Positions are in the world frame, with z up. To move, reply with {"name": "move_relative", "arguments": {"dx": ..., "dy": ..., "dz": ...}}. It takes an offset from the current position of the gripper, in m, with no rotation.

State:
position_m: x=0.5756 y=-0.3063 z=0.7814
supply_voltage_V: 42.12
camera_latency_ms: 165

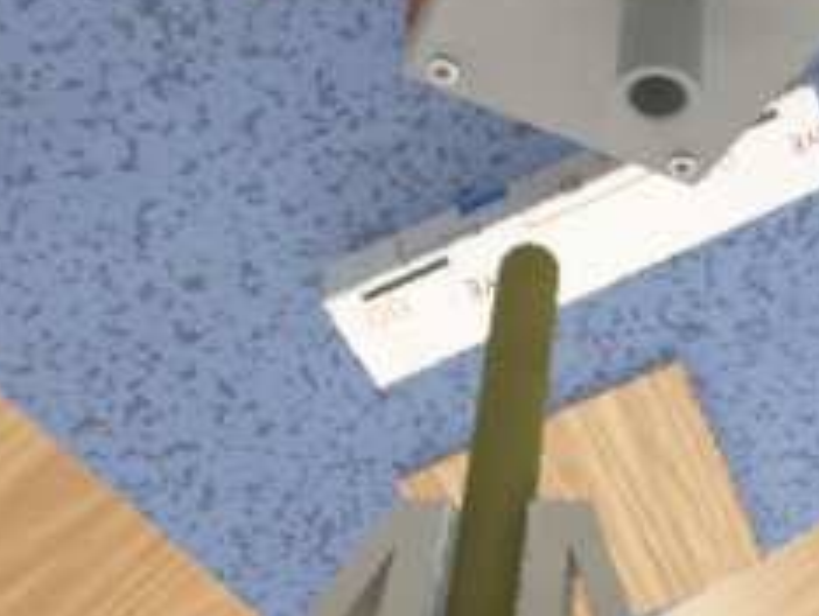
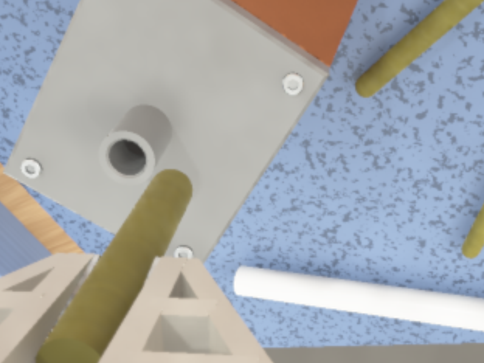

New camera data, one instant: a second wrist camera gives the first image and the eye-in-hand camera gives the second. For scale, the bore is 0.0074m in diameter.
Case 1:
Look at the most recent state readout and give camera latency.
165 ms
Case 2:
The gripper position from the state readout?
x=0.5756 y=-0.3063 z=0.7814
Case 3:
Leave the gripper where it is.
{"name": "move_relative", "arguments": {"dx": 0.0000, "dy": 0.0000, "dz": 0.0000}}
